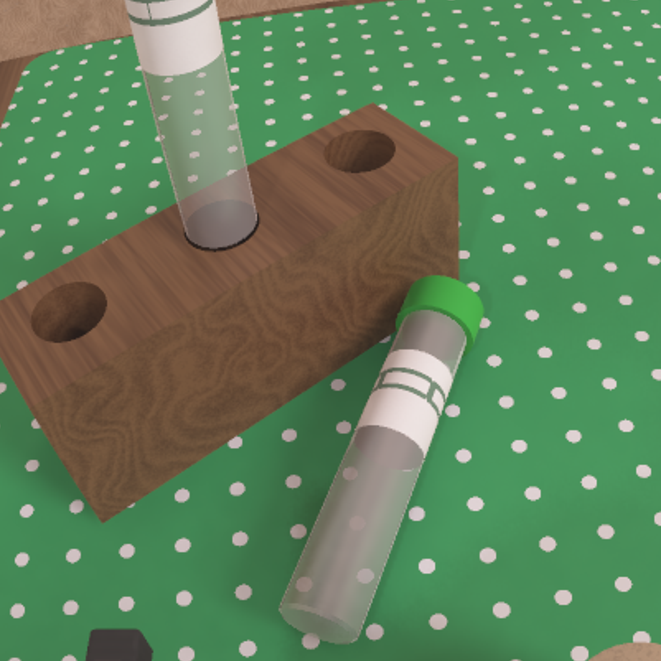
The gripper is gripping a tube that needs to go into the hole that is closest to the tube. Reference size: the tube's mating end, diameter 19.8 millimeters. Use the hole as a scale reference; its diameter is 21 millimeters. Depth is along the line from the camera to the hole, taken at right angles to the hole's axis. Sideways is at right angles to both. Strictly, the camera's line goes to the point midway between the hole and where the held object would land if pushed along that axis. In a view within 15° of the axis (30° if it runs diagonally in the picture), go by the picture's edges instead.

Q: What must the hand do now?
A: It's lined up and straight, so push it straight in.
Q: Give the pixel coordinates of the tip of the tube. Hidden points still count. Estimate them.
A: (221, 225)
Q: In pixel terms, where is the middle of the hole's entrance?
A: (221, 224)
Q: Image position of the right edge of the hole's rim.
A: (258, 215)
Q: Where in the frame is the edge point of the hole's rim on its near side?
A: (227, 249)
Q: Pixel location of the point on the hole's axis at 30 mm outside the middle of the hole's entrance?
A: (199, 133)
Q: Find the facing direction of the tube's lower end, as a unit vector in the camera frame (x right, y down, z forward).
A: [0.01, 0.73, 0.69]
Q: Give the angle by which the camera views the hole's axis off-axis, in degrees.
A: 50 degrees
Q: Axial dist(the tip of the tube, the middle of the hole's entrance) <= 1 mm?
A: Yes
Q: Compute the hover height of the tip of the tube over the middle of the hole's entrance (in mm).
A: 0.2 mm
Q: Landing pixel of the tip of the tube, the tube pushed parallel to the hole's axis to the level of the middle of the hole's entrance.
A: (221, 225)
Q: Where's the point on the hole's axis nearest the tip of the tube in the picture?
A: (221, 224)
